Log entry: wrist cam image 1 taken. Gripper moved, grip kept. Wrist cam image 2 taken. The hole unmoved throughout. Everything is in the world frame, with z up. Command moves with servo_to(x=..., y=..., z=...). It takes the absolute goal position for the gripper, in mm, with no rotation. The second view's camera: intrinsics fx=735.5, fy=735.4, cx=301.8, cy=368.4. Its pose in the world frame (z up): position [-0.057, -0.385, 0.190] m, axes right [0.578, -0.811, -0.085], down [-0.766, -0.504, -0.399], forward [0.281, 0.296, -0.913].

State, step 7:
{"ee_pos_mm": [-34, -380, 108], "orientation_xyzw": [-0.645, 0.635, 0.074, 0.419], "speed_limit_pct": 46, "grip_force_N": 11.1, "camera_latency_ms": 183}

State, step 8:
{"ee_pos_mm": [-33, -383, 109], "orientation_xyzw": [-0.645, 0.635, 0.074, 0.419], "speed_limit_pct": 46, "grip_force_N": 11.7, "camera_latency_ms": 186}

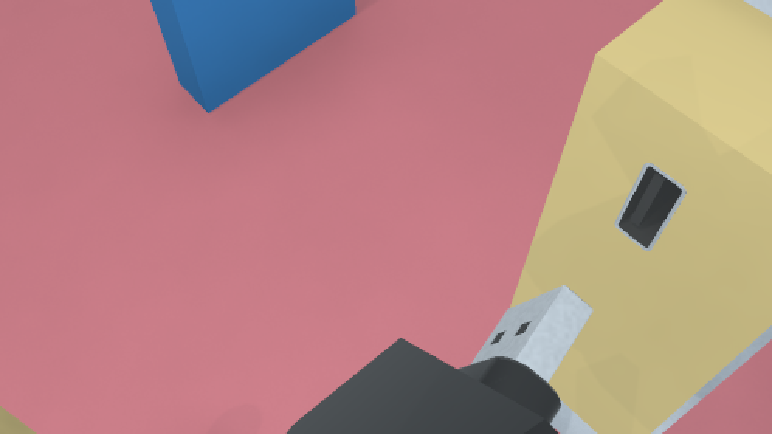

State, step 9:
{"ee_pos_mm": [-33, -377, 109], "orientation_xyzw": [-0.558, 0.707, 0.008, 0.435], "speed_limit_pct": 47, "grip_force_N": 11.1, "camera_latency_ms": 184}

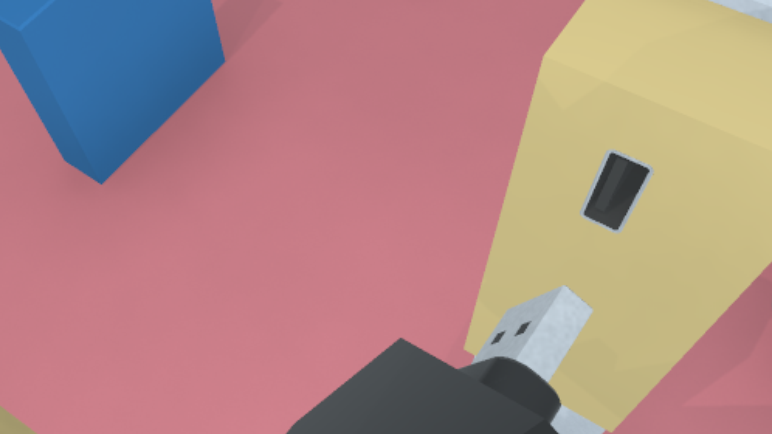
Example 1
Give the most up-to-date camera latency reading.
184 ms
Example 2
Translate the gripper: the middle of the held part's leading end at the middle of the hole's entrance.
servo_to(x=-16, y=-376, z=112)
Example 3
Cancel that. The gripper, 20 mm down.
servo_to(x=-33, y=-377, z=89)
